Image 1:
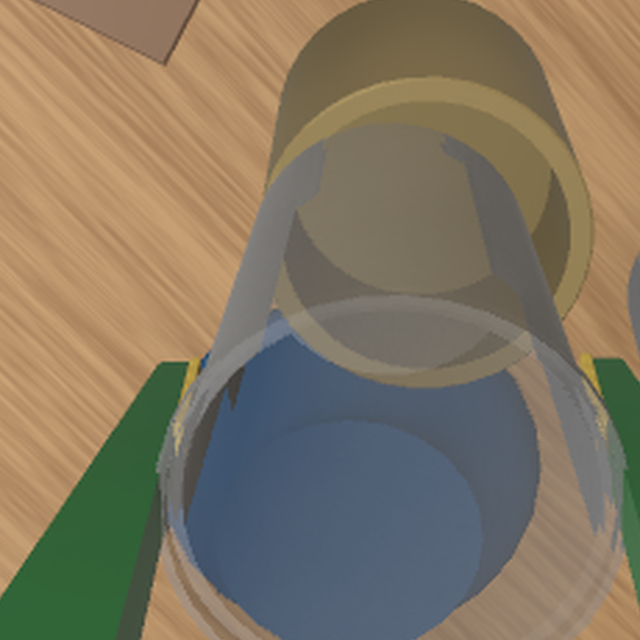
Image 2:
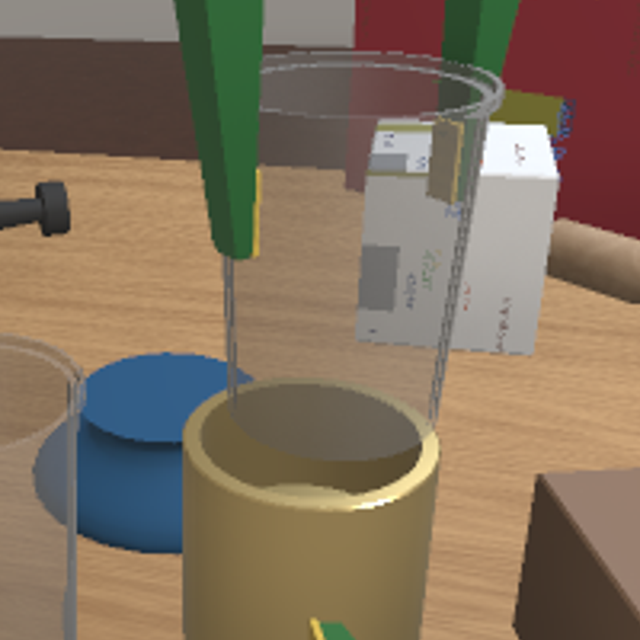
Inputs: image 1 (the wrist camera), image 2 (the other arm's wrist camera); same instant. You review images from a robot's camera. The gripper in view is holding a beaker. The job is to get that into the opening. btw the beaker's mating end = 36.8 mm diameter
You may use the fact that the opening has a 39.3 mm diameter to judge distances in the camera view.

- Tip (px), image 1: (389, 253)
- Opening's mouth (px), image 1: (426, 238)
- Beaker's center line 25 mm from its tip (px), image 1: (390, 344)
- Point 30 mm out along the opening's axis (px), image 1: (436, 343)
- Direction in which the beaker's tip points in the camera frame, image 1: [0.00, -0.26, 0.96]
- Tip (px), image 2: (331, 407)
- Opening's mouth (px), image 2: (309, 436)
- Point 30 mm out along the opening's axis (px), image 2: (317, 282)
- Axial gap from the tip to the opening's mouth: 4.2 mm
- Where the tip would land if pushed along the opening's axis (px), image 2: (330, 427)
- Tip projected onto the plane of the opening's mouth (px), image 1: (389, 240)
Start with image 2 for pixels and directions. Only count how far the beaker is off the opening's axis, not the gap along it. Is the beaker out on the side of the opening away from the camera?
Yes
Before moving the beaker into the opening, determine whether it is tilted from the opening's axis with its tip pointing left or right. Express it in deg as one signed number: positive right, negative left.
0
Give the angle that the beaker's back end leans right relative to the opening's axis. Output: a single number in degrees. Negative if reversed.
0
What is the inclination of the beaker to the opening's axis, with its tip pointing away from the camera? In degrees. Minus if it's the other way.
-1
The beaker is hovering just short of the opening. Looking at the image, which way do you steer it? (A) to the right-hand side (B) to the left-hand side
B
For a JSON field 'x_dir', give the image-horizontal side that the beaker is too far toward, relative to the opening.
right
